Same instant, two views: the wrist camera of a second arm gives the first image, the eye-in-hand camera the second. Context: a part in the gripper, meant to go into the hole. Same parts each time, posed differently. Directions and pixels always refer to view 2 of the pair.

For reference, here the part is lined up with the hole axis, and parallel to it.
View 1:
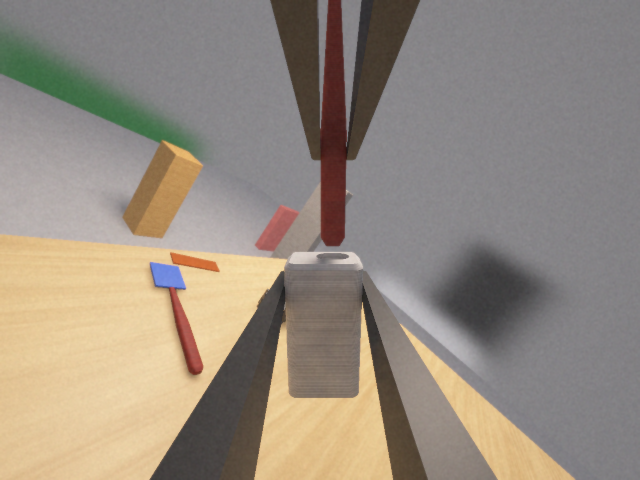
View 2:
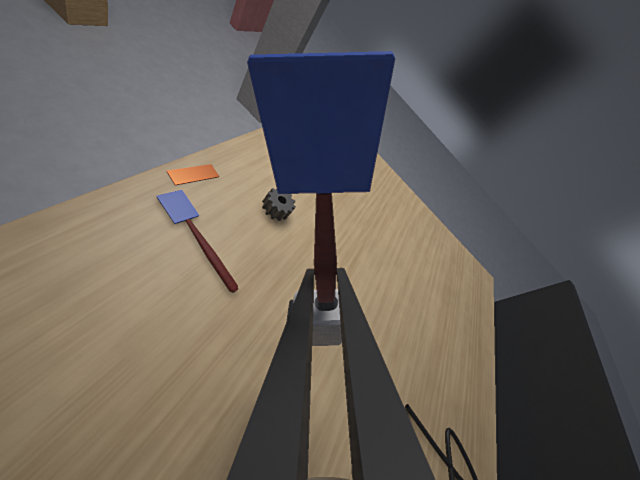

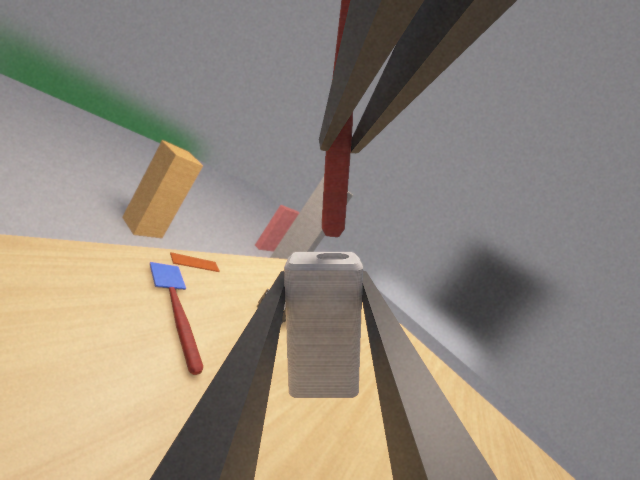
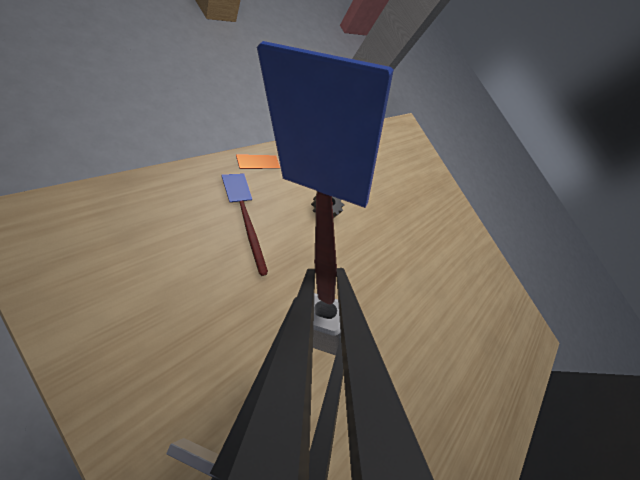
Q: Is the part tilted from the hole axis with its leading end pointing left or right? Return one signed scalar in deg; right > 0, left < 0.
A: -2.8

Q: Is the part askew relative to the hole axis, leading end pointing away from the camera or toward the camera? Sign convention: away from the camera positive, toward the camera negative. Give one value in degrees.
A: 1.8

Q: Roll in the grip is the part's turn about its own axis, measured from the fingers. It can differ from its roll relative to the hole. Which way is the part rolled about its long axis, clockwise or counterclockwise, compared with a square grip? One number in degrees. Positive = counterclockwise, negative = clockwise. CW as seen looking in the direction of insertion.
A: -27.1

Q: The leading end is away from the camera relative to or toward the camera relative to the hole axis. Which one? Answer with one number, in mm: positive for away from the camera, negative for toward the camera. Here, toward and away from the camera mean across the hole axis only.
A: 3

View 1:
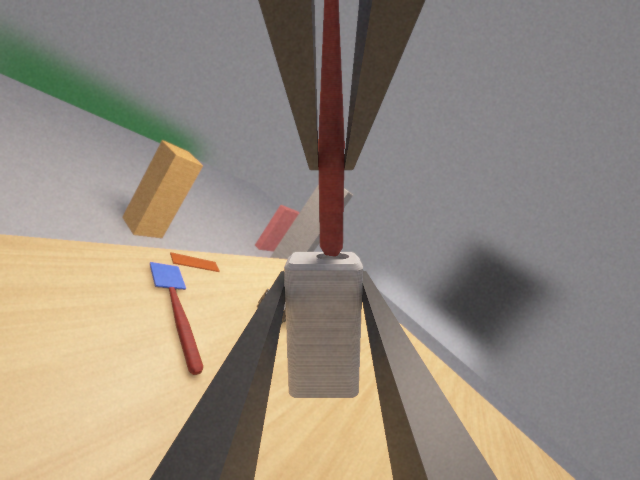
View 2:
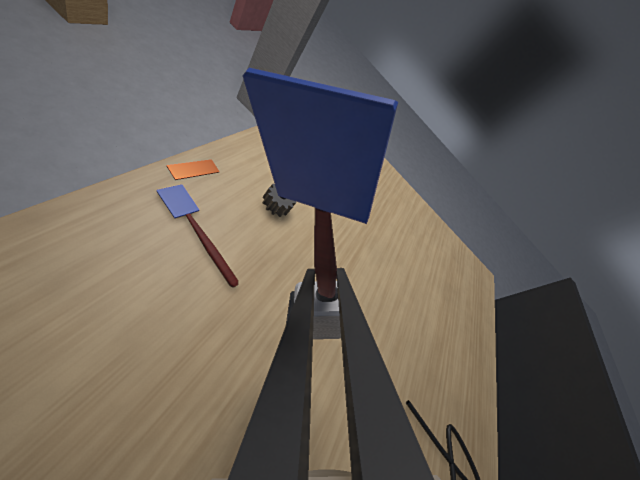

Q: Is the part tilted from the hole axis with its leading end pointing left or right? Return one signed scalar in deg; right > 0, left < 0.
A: 0.5

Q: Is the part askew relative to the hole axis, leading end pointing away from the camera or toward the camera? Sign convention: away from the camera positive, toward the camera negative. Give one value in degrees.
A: 6.1

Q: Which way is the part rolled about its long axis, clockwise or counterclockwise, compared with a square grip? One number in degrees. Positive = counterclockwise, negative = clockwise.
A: -22.5

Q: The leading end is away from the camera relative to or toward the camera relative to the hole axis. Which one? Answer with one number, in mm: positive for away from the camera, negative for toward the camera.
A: 0
